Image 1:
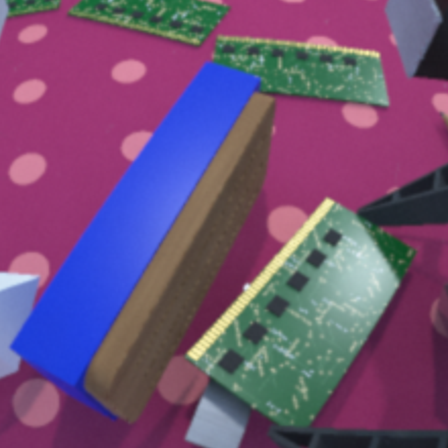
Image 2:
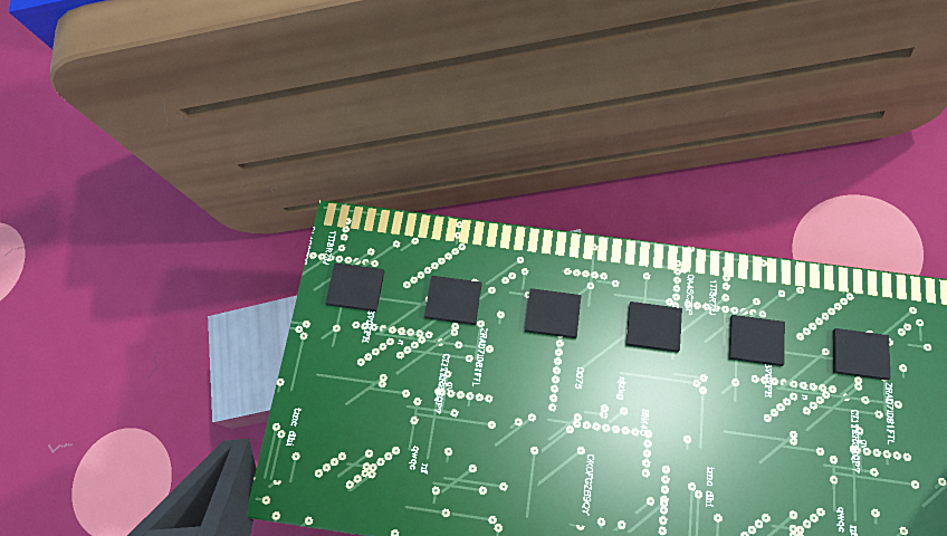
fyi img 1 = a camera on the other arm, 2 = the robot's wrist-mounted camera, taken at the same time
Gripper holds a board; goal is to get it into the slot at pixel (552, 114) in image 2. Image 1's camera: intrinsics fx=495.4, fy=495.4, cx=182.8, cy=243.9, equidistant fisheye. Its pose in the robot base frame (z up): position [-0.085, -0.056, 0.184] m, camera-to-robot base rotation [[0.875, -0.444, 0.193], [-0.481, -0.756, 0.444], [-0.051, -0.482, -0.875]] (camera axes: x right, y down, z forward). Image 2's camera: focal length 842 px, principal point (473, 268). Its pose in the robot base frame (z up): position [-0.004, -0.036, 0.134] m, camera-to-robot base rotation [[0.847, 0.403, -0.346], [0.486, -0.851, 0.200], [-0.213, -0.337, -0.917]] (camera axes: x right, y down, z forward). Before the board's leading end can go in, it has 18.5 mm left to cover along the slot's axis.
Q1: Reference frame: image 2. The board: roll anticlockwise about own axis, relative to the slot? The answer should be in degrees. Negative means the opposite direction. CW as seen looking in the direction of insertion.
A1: -12
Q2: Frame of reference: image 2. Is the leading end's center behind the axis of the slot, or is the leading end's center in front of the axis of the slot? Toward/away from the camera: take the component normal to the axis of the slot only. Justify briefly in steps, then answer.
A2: Image 2: leading end at (649, 243), slot at (552, 114)
Image 1: leading end at (266, 267), slot at (209, 260)
Let g be the gap along the axis, d the offset away from image 2's camera, and s the offset to the right in image 2
s ≈ 11.2 mm
In image 2 it looks 20.2 mm out along the axis: 0.86 g + 0.51 d - 0.03 s = 20.2
In image 1 it looks -6.3 mm across the axis (down is positive): 0.43 d - 0.9 s = -6.3
Solving: g = 18.7 mm, d = 8.8 mm
Answer: behind
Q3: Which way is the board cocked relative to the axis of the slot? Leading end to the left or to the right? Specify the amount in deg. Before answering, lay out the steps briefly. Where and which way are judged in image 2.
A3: Leading end at (649, 243)
30 mm back along its center line: (634, 449)
If it were straight, that would be at (681, 451)
The difference has a component of 46.9 px to the left
At about 7.7 px/mm, that's 46.9 / 7.7 = 6.1 mm
Its rear end leans asin(6.1 / 30) = 12° that way, so its leading end points to the right
Answer: 12 degrees right
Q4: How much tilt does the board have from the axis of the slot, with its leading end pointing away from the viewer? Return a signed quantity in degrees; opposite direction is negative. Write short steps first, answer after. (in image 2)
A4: If it were straight, the board would be seen about 69° from end-on
It's seen about 65° from end-on
Its rear end leans 69 - 65 = 4° toward the viewer, so its leading end points away from the viewer
Answer: 4
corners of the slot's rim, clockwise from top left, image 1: (260, 164), (260, 167), (145, 377), (144, 375)
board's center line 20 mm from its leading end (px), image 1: (311, 295)
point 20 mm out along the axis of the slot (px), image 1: (260, 282)
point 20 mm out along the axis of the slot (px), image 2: (567, 240)
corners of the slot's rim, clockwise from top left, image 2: (247, 162), (900, 49), (896, 59), (254, 169)
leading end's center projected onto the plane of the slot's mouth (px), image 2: (631, 131)
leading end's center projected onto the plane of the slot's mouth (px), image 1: (222, 248)
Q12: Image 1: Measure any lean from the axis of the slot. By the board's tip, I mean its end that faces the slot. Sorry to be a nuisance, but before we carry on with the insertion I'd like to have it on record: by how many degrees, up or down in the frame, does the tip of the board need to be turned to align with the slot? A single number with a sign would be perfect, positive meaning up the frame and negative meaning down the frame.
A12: -9°
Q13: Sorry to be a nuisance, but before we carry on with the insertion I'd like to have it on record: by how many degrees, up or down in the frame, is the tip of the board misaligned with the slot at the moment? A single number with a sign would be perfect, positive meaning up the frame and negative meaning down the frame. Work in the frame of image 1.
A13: +9°
